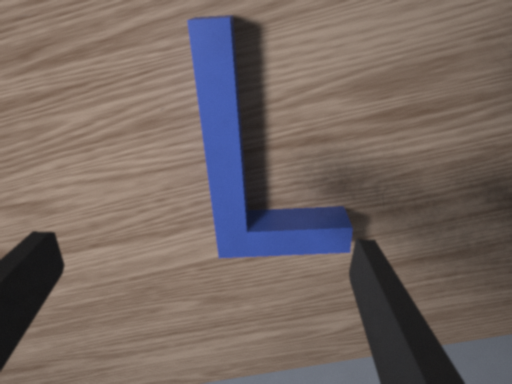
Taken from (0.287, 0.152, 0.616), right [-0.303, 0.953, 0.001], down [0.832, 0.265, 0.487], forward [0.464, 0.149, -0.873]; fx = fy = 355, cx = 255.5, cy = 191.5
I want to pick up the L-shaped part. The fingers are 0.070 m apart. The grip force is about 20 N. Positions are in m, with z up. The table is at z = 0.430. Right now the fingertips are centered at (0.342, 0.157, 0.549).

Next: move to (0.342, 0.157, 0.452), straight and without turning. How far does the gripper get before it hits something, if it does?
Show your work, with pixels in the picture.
Path of the gripper's tip: (207, 252) to (231, 123)
Height above the table: 0.119 m to 0.022 m
Nothing is in the way.
Answer: All the way

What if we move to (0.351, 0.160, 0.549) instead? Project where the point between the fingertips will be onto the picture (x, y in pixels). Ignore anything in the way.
(210, 283)

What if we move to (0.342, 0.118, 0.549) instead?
(37, 210)
